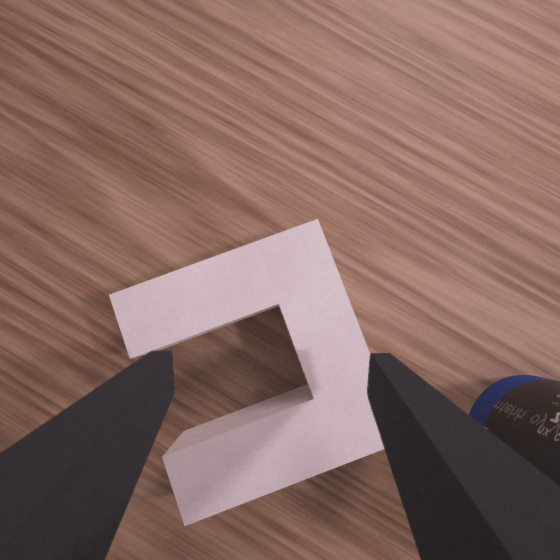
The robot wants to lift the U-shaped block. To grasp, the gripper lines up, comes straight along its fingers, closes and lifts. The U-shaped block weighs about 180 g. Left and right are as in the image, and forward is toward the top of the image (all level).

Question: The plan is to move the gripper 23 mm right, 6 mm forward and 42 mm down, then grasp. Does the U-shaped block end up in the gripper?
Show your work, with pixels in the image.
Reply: Open fingertips: (253, 343) and (398, 345)
Their height above the table: 20 mm
Way in: clear.
The fingers overlap it by 17 mm from their tips.
Width at the pads: 36 mm
Once gripped, the pads press on it head-on.
Weight: about 180 g
Center of mass: (268, 357)
The pads can hold that.
Answer: Yes.

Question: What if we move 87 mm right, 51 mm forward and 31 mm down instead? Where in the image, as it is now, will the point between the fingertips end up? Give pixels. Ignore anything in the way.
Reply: (480, 237)
